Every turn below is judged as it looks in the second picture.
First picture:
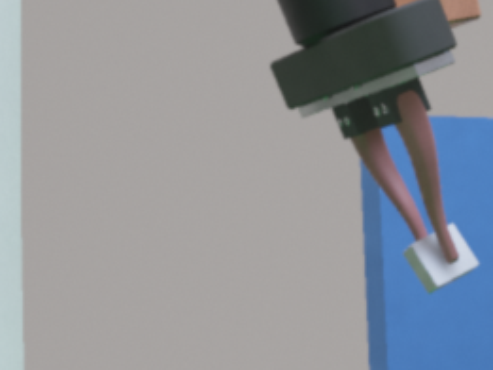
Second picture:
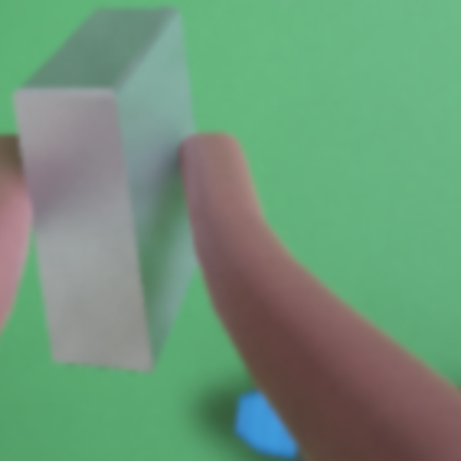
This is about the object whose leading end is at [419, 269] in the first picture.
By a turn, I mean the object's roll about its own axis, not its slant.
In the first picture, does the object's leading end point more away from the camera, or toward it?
toward

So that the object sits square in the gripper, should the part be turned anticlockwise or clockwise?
anticlockwise

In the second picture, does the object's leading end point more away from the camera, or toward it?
away
